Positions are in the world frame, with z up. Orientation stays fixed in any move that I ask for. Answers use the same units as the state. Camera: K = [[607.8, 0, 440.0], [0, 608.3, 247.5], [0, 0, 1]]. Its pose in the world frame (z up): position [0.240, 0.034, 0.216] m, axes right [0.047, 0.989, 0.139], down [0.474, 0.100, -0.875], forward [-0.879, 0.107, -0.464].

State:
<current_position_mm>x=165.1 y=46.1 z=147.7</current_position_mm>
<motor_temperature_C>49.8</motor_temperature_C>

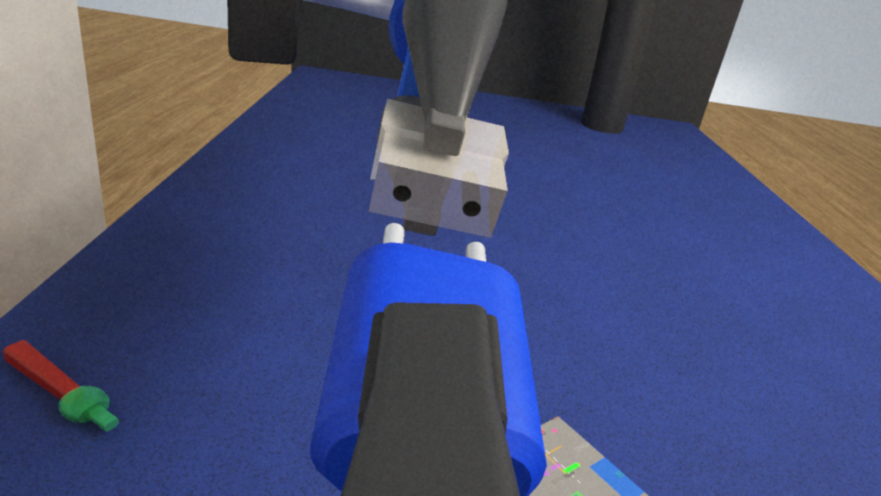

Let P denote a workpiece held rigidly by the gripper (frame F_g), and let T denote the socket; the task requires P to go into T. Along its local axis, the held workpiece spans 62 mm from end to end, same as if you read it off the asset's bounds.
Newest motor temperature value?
49.8 C
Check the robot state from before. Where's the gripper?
x=165.1 y=46.1 z=147.7
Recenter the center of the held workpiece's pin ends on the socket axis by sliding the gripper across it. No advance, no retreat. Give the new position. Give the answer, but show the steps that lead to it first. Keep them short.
Now at x=165.1 y=46.1 z=147.7
Move by x=-0.5 y=0.6 z=-4.3
x: 165.1 - 0.5 = 164.6
y: 46.1 + 0.6 = 46.7
z: 147.7 - 4.3 = 143.4
Final answer: x=164.6 y=46.7 z=143.4
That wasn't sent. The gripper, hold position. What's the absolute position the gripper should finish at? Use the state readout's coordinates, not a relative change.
x=165.1 y=46.1 z=147.7
